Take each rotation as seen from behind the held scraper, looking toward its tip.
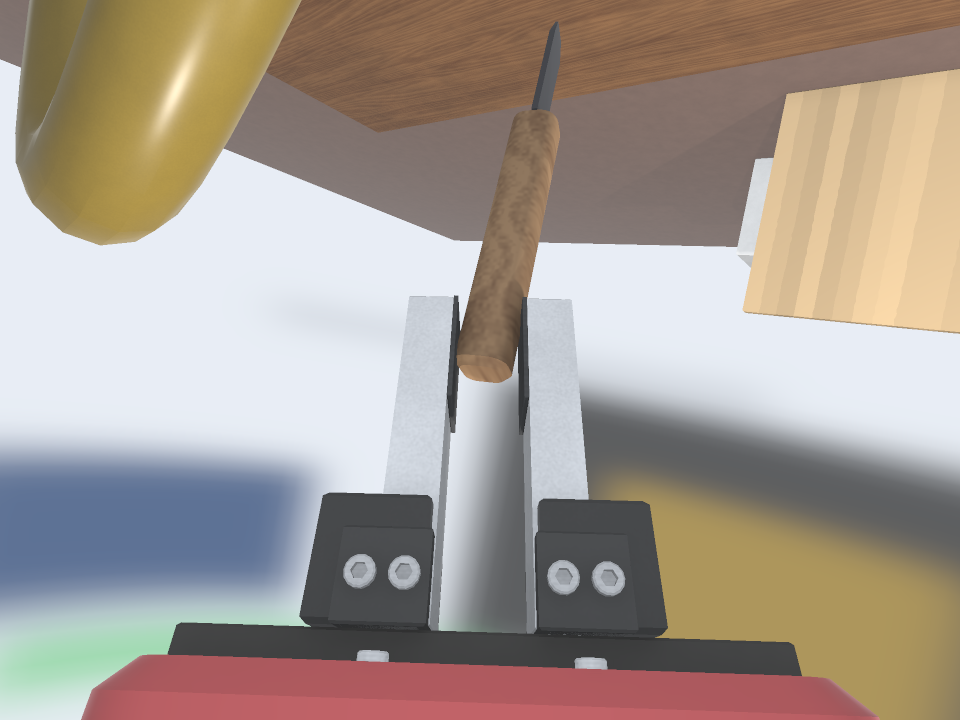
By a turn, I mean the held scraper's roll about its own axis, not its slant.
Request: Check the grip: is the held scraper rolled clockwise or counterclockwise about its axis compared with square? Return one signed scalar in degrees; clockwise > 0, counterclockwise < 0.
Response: -15
